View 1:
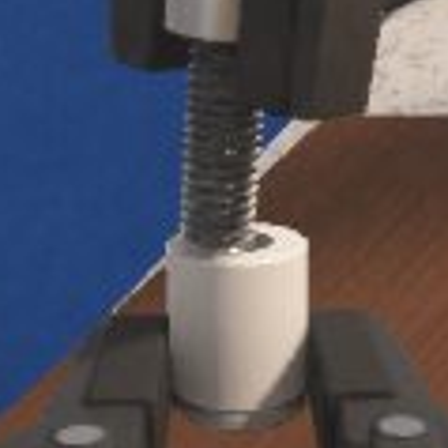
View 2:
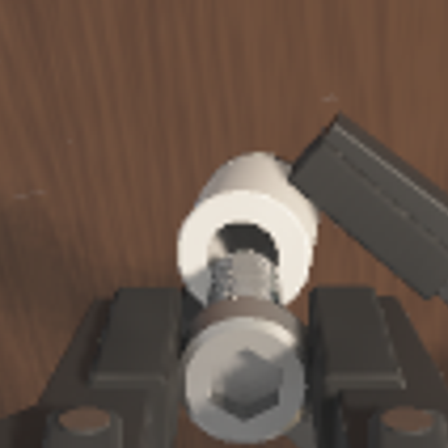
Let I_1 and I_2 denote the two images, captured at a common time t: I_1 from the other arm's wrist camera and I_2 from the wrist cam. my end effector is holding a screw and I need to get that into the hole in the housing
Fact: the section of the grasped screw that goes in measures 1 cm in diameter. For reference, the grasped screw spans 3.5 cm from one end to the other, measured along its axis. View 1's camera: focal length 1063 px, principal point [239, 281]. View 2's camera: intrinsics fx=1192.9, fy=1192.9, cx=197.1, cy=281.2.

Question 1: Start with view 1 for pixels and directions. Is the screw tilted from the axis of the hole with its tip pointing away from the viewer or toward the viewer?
away

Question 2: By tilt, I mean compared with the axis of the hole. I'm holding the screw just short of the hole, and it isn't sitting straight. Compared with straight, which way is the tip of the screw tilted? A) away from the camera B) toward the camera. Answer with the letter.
A

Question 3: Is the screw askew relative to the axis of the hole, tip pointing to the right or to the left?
left

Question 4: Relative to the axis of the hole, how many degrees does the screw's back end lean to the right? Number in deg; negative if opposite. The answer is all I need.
+5

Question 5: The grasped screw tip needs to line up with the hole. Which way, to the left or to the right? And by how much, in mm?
2.6 mm right

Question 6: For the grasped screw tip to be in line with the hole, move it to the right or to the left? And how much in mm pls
2.6 mm right

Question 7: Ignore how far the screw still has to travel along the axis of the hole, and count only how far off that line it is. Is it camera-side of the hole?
Yes.

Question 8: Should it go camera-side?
No.

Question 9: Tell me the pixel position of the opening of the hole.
[236, 241]

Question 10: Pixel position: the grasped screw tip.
[216, 242]

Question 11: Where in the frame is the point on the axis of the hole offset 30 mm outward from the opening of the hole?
[230, 7]

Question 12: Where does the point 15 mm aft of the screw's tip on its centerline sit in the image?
[223, 130]

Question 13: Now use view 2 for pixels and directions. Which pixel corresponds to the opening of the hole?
[242, 256]

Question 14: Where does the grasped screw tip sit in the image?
[244, 283]

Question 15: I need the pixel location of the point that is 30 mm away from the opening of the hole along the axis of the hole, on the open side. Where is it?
[211, 336]

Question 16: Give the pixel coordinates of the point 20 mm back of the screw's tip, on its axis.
[244, 335]

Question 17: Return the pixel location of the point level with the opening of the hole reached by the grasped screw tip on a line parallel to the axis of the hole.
[245, 281]

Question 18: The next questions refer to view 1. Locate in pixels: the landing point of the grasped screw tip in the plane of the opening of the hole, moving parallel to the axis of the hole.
[216, 247]
